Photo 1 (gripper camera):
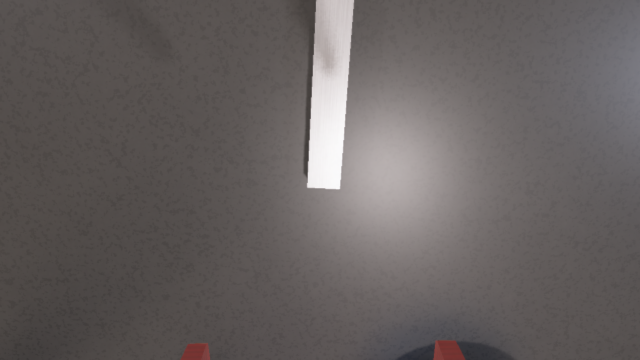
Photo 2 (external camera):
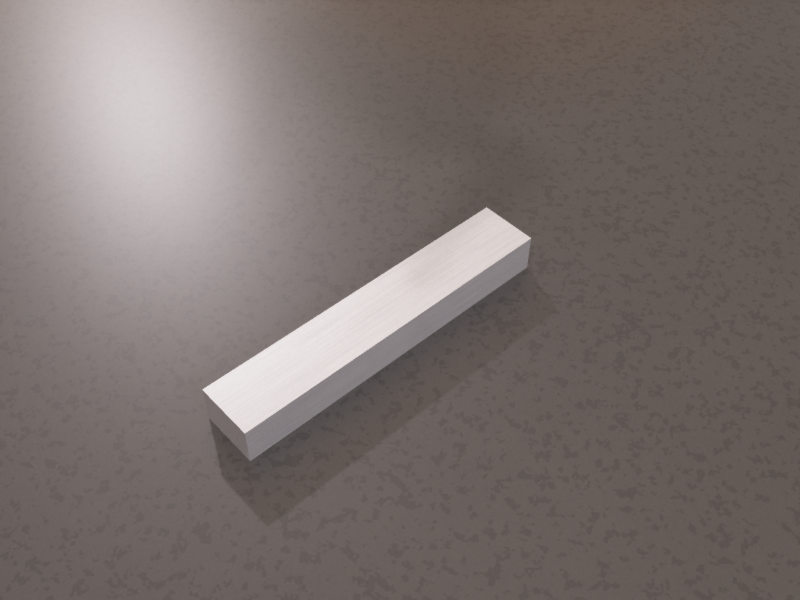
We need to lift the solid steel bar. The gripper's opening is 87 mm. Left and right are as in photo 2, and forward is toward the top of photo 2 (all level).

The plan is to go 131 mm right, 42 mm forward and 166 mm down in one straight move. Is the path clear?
Yes.
